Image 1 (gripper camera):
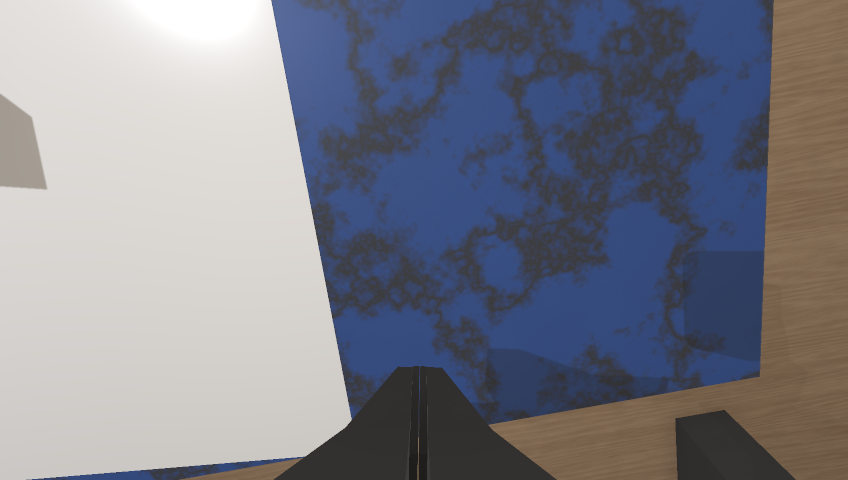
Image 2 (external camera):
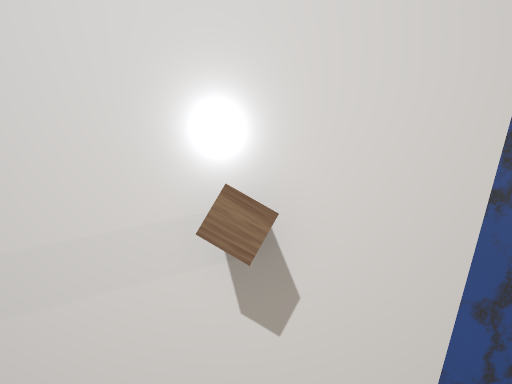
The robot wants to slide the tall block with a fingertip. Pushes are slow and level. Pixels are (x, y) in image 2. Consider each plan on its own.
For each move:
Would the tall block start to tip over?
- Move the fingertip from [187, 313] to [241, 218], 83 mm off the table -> Yes
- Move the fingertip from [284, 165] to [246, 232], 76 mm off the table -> Yes
